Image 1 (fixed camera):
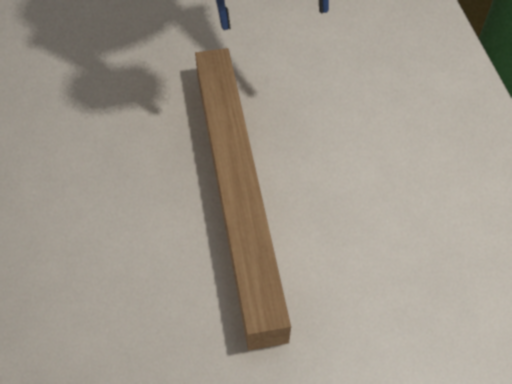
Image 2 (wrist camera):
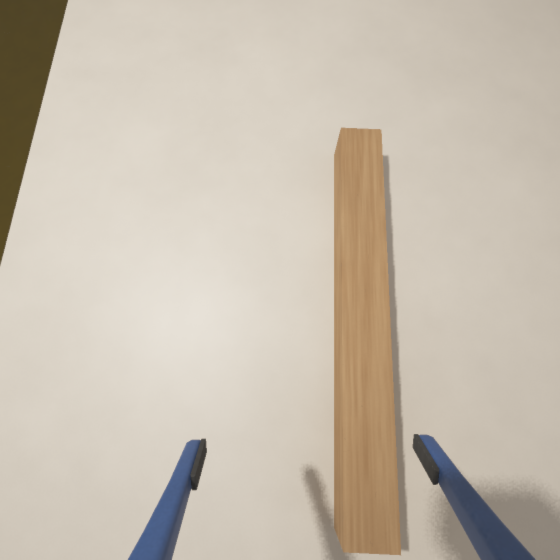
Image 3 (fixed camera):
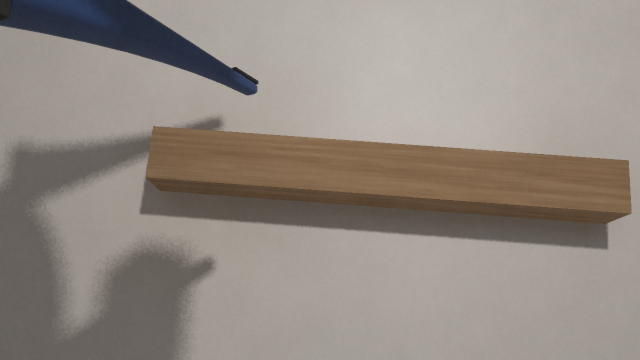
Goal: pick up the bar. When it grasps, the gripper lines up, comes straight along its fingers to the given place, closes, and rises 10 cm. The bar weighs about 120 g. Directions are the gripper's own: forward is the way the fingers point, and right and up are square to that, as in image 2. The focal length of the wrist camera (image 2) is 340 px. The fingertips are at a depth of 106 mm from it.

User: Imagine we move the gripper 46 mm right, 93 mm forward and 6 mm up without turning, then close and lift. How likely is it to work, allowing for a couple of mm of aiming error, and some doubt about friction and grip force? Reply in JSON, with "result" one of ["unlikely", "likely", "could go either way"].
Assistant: {"result": "unlikely"}

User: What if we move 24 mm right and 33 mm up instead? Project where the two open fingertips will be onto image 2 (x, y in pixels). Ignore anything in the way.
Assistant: [283, 342] and [504, 339]

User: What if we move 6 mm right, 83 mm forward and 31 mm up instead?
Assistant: [244, 282] and [366, 281]

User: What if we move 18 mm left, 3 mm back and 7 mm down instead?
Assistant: [148, 473] and [357, 468]

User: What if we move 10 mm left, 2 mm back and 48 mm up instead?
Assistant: [154, 299] and [392, 295]

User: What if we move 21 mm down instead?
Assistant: [210, 500] and [407, 496]

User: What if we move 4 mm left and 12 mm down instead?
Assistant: [196, 477] and [397, 472]

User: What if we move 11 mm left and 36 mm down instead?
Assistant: [180, 538] and [371, 533]
